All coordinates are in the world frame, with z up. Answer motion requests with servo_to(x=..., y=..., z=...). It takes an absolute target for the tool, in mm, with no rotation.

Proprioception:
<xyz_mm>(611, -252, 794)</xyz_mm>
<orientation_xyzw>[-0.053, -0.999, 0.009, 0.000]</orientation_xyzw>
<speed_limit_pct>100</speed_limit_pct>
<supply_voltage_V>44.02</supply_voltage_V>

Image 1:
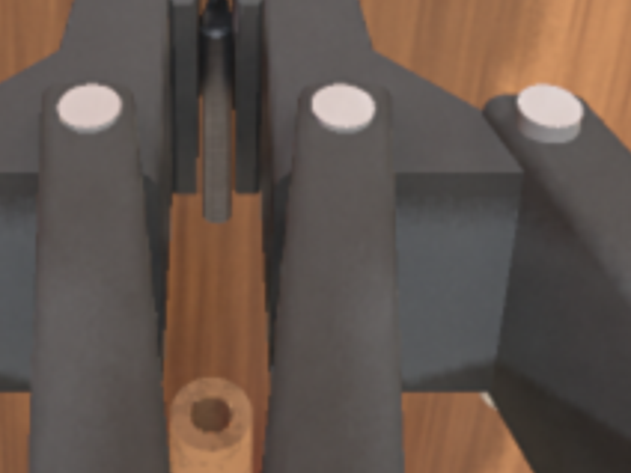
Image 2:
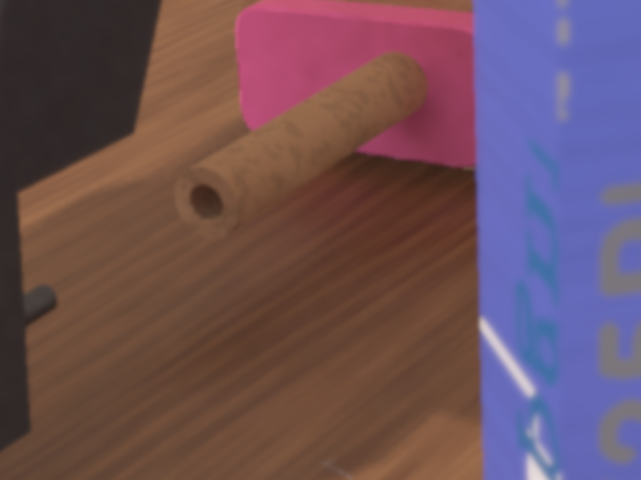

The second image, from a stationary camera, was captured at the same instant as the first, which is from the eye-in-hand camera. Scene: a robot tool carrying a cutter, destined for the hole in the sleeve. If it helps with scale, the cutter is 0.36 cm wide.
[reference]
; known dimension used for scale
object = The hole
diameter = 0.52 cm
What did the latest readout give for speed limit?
100%
